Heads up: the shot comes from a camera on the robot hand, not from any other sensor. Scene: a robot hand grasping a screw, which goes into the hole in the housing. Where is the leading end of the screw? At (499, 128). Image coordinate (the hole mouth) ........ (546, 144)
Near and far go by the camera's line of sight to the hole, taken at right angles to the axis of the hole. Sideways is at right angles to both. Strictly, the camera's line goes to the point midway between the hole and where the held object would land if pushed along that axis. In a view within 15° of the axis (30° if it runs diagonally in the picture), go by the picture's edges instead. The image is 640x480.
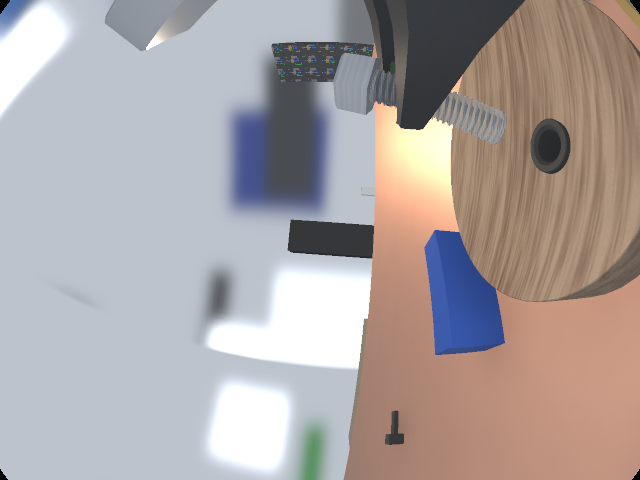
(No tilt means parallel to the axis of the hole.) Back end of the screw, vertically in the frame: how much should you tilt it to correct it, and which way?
8°, down

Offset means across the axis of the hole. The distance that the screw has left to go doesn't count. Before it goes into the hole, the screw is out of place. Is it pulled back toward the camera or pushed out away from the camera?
Pushed out

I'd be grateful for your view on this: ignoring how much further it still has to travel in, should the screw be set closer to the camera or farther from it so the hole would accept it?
closer

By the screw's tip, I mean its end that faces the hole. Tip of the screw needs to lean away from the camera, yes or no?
Yes

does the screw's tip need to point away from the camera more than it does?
yes

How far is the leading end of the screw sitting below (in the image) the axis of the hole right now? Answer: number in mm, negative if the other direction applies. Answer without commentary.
+0.5

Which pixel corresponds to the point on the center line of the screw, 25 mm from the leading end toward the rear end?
(426, 99)

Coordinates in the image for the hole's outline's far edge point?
(536, 140)

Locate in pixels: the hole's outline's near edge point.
(558, 149)

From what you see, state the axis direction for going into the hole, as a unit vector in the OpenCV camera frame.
[1.00, 0.07, -0.06]

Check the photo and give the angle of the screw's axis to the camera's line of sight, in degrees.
71°

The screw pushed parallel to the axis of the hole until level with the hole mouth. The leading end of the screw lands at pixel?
(545, 145)

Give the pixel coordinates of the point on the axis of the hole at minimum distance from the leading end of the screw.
(500, 127)

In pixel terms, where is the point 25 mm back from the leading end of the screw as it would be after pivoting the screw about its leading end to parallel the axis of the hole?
(429, 110)
